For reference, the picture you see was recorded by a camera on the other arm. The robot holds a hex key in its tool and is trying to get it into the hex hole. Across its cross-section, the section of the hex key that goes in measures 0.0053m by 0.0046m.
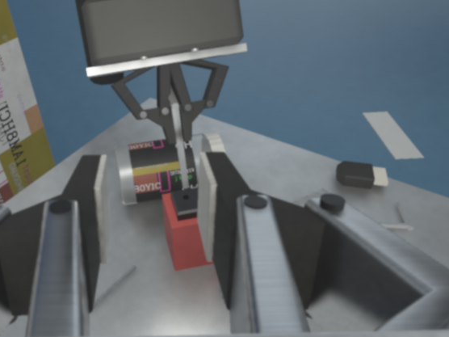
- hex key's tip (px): (185, 186)
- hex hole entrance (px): (186, 197)
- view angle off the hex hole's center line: 45°
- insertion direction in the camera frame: [0.09, 0.78, 0.62]
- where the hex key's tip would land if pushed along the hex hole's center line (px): (186, 197)
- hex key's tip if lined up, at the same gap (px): (185, 186)
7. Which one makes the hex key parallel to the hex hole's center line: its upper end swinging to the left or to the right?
right
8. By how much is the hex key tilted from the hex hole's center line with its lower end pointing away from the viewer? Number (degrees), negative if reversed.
3
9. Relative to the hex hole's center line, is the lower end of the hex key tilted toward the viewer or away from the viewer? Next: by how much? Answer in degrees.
away, 3°
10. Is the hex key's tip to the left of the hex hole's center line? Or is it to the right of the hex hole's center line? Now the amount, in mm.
0.0 mm
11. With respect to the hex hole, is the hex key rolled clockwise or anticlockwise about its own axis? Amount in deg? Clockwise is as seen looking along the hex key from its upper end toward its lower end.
Unclear from this view: somewhere between 24° clockwise and 26° anticlockwise. I'd look again from closer, or from another side.
